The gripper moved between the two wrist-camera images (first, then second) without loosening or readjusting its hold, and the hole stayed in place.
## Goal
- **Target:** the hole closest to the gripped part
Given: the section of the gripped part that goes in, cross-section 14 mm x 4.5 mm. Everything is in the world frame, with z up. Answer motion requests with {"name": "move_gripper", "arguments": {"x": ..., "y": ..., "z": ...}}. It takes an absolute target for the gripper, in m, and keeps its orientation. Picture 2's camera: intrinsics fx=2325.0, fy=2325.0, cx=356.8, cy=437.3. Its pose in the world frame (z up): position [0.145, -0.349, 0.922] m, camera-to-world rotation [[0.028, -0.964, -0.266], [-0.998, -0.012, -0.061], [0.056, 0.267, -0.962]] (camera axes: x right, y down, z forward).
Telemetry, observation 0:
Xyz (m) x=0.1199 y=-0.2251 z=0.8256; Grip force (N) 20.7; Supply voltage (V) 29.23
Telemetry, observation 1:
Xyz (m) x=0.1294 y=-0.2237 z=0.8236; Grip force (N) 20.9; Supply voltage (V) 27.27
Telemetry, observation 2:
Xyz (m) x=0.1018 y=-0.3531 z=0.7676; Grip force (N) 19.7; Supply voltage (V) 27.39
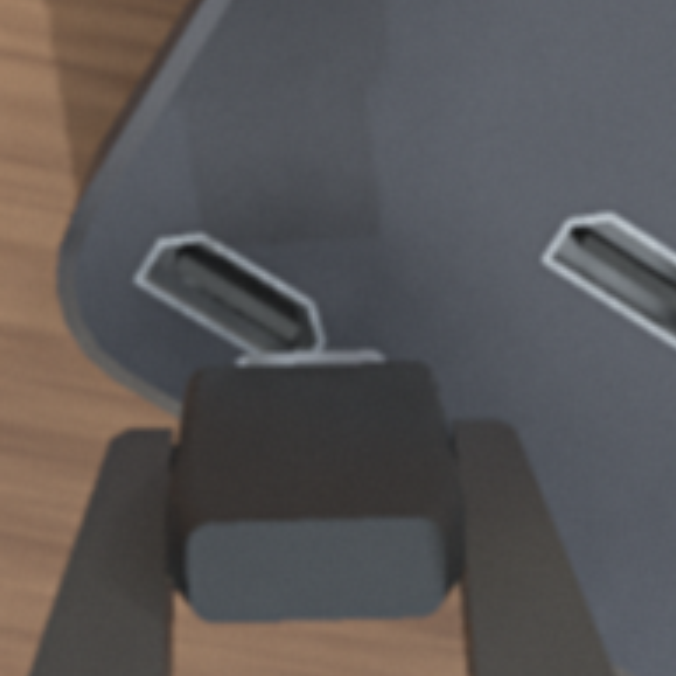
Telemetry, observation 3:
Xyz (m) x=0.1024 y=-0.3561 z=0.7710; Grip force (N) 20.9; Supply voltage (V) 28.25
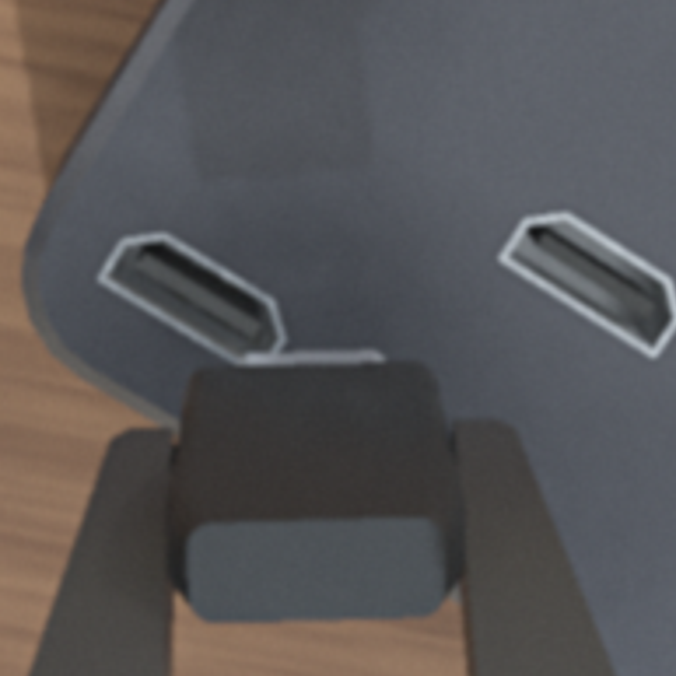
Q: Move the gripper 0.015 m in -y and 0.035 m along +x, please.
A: {"name": "move_gripper", "arguments": {"x": 0.1374, "y": -0.3711, "z": 0.7710}}
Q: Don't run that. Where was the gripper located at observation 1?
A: x=0.1294 y=-0.2237 z=0.8236
